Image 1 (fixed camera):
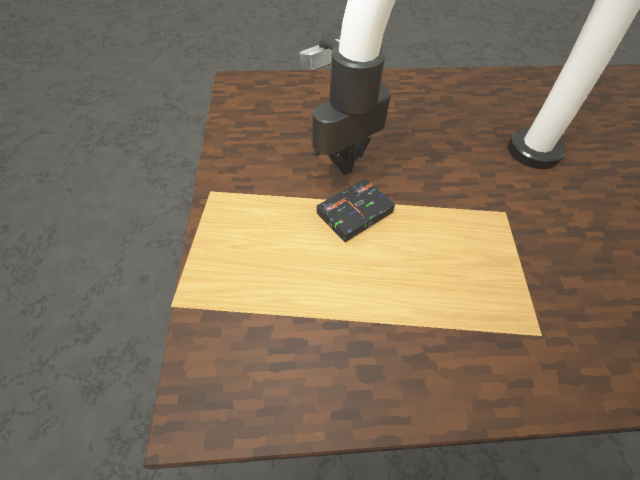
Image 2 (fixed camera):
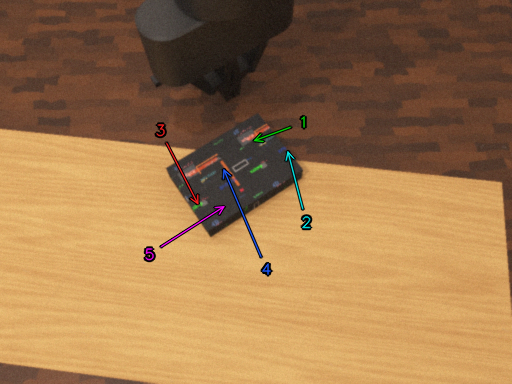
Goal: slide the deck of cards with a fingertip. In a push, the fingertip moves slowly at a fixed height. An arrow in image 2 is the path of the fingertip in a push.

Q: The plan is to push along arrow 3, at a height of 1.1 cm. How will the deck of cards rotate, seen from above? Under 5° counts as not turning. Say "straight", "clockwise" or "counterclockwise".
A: counterclockwise
